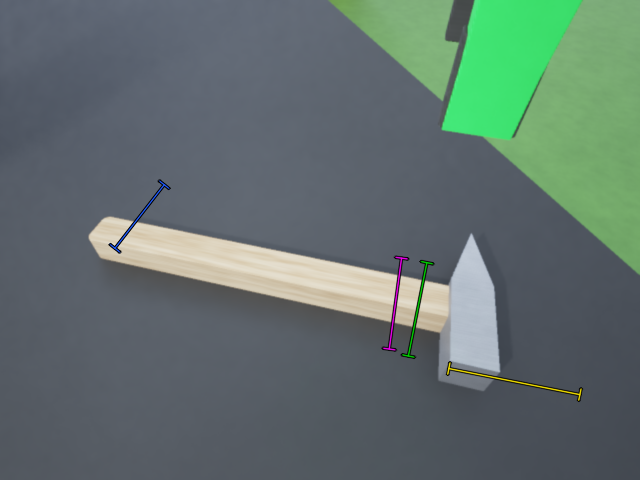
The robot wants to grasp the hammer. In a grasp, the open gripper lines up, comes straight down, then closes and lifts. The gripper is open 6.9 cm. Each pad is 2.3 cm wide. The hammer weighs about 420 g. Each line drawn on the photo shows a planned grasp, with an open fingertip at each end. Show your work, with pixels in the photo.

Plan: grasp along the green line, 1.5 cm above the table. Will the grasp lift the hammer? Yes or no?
Open fingertips: (408, 356) and (426, 262)
Way in: clear.
The fingers overlap it by 0.3 cm from their tips.
Width at the pads: 2.3 cm
Once gripped, the pads press on it head-on.
Weight: about 420 g
Center of mass: (436, 308), 1.1 cm horizontally from the middle of where it's gripped
The pads can hold that.
Answer: Yes
